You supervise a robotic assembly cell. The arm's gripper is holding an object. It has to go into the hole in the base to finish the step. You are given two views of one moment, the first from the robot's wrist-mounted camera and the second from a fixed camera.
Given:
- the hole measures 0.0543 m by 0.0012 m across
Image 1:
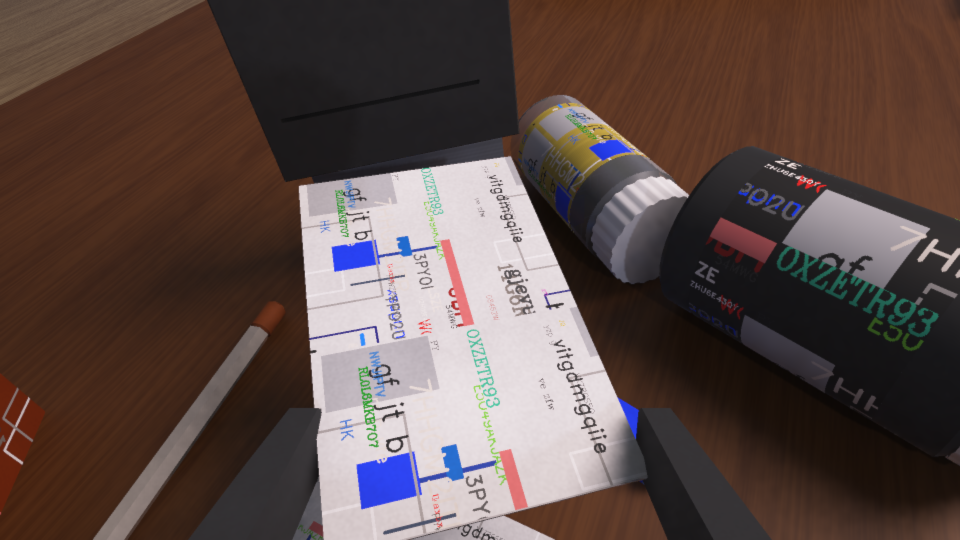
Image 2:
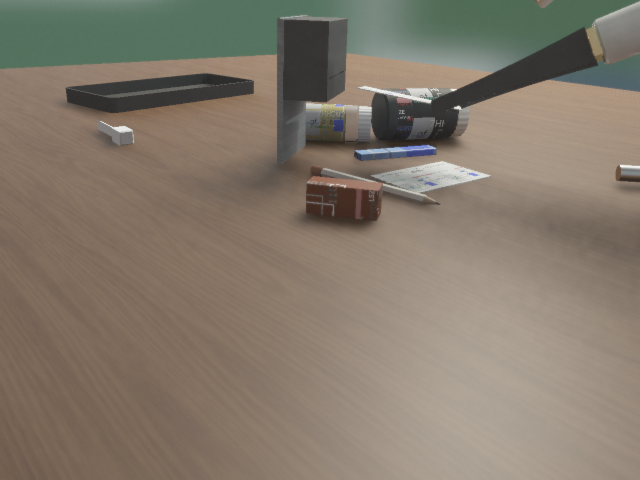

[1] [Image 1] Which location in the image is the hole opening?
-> (381, 101)

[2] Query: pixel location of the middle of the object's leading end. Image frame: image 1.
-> (408, 171)

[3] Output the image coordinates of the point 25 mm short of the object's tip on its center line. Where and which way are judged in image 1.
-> (426, 242)

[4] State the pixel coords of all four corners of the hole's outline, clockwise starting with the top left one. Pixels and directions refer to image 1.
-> (284, 118), (475, 80), (475, 84), (285, 122)

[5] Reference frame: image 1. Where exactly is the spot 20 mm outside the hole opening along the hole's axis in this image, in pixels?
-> (386, 137)

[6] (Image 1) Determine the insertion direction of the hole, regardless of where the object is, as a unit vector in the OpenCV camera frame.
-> [-0.19, -0.66, 0.73]

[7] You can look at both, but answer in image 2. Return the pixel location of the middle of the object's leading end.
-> (361, 87)

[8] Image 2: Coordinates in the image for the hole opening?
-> (336, 74)

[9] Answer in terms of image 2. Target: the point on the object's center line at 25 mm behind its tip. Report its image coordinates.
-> (389, 93)

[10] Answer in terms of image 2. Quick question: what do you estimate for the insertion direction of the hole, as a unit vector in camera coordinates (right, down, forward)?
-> [-0.97, -0.12, 0.23]

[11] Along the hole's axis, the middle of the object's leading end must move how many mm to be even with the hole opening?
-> 21.5 mm

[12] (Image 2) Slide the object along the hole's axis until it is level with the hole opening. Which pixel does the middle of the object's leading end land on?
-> (337, 85)

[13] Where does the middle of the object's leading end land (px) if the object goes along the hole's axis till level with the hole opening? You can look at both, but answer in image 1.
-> (401, 130)

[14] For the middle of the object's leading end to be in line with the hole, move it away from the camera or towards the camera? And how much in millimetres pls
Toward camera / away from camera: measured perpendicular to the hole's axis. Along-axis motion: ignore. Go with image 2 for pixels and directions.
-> 4.6 mm towards

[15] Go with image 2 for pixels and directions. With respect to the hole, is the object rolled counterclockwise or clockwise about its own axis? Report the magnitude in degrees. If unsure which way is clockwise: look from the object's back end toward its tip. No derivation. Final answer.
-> 6.9° clockwise

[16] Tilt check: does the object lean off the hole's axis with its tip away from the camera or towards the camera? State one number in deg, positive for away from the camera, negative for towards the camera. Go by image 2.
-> -3.7

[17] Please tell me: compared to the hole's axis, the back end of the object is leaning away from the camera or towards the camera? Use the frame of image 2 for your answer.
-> Away
